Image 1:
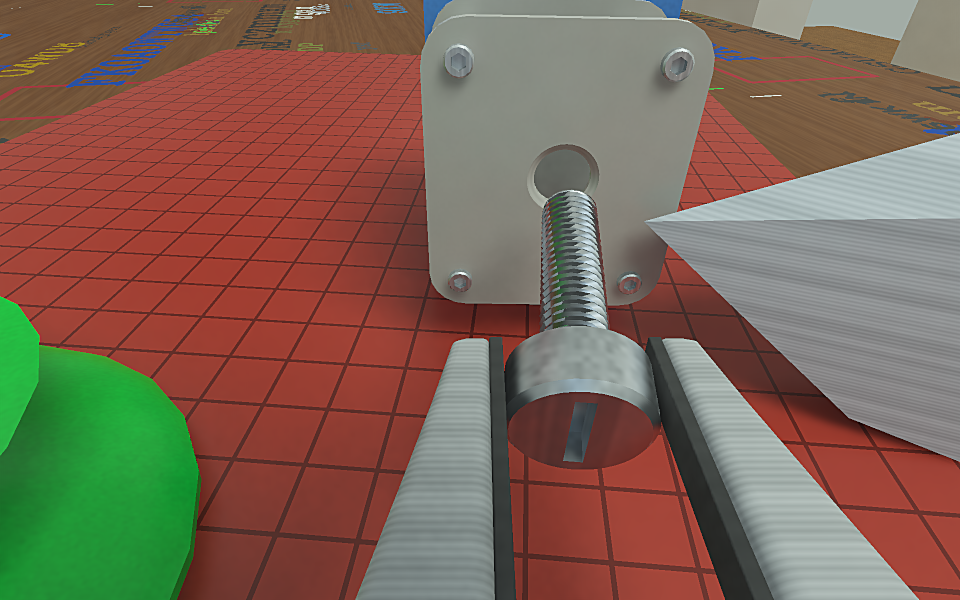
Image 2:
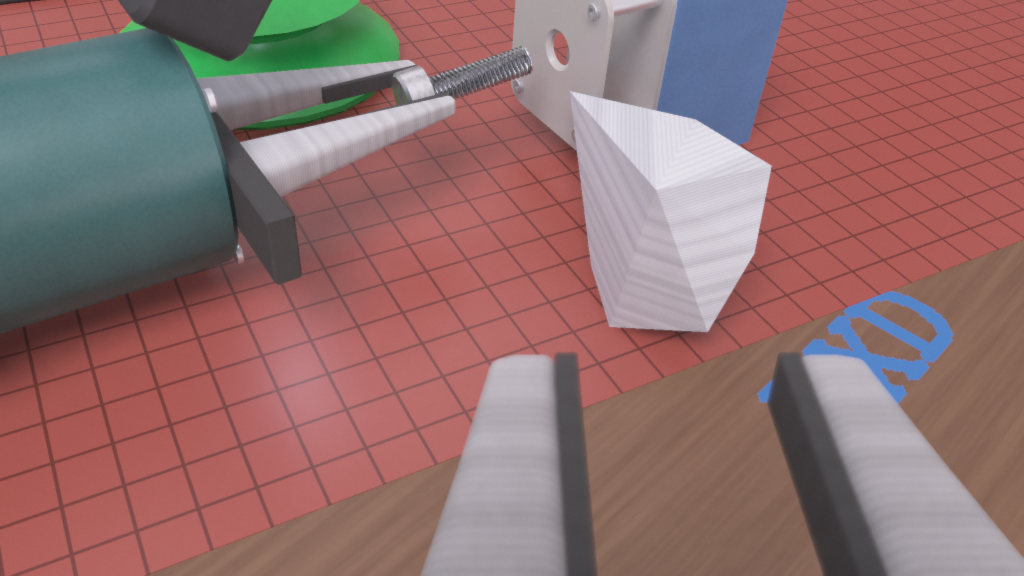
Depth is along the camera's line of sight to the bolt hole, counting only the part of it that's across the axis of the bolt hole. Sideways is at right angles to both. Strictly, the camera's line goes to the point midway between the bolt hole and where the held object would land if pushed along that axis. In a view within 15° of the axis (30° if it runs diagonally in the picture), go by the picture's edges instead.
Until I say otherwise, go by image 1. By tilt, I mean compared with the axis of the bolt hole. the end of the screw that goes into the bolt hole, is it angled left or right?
right
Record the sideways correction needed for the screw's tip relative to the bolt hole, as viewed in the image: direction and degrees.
Left, 8°
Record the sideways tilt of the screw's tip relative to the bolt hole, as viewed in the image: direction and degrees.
Right, 8°
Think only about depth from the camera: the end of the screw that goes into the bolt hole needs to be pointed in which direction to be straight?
Away from the camera
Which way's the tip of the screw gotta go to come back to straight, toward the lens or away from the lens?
Away
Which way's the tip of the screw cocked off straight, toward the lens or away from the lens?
Toward
